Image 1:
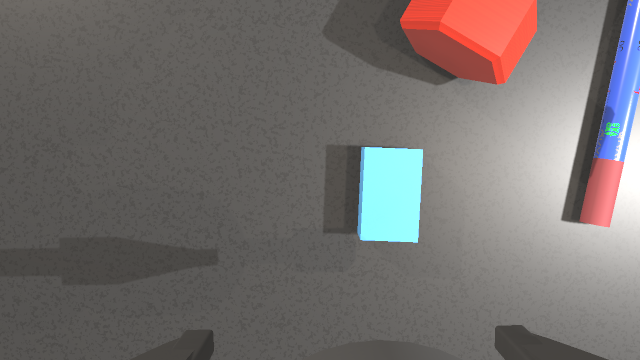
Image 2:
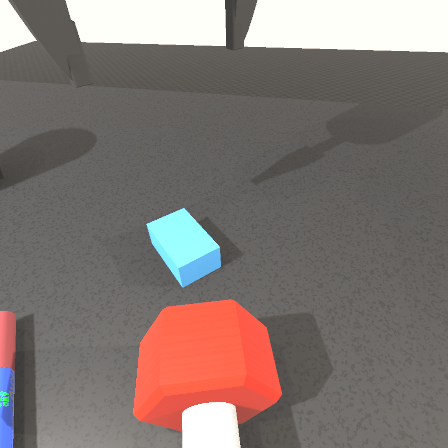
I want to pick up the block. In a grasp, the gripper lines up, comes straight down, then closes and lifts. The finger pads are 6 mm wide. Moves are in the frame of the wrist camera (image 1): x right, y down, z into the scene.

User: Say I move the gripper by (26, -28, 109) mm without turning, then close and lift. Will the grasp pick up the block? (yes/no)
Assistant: yes

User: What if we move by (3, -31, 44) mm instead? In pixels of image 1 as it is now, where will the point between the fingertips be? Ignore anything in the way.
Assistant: (353, 235)

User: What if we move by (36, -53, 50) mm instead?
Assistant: (423, 186)
